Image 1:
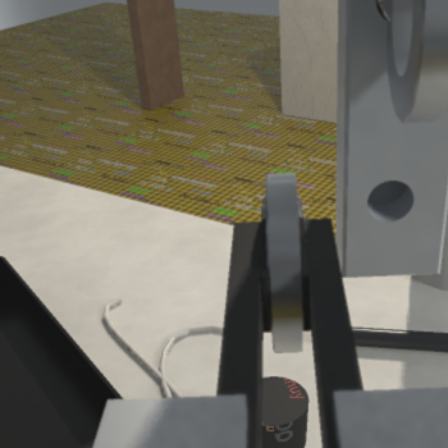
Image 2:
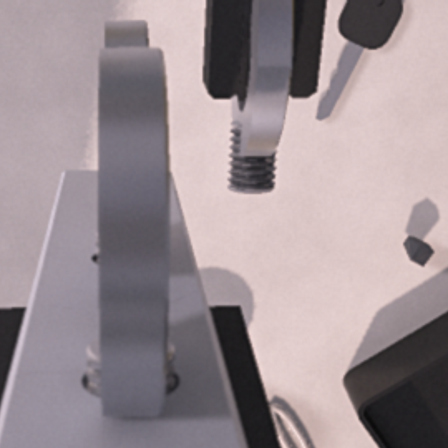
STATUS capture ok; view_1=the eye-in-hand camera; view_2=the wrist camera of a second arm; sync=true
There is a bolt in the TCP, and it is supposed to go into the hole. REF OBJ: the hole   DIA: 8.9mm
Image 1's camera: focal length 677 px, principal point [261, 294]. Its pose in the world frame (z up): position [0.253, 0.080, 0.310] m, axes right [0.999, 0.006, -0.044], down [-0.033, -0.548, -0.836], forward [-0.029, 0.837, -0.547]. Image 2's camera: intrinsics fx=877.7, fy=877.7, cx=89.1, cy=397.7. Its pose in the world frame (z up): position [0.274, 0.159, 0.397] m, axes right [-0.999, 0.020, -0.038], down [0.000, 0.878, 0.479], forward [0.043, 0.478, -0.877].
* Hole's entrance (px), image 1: [390, 201]
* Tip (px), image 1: [281, 205]
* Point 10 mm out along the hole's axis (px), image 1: [399, 227]
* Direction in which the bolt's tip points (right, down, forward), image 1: [0.00, -0.58, 0.81]
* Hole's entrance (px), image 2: [123, 191]
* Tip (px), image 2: [250, 189]
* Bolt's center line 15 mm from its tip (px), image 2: [256, 92]
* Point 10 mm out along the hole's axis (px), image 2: [123, 128]
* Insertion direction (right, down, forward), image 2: [0.02, 0.90, 0.44]
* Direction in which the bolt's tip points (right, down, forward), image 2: [0.02, 0.90, 0.44]
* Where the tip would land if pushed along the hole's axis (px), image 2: [250, 189]
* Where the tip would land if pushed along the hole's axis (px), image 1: [281, 205]

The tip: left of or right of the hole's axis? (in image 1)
Left

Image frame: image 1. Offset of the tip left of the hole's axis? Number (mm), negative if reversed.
20
